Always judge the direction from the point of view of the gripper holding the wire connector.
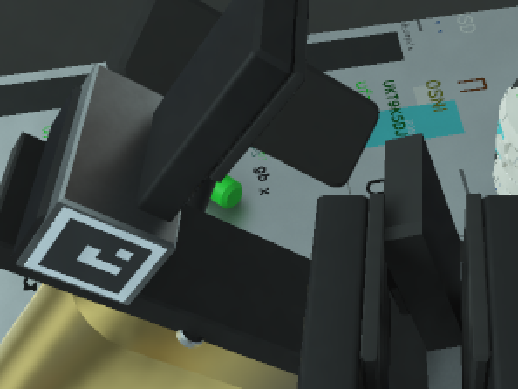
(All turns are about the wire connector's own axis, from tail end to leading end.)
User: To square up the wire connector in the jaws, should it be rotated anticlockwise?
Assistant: no
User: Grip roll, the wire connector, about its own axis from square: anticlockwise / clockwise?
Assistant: anticlockwise
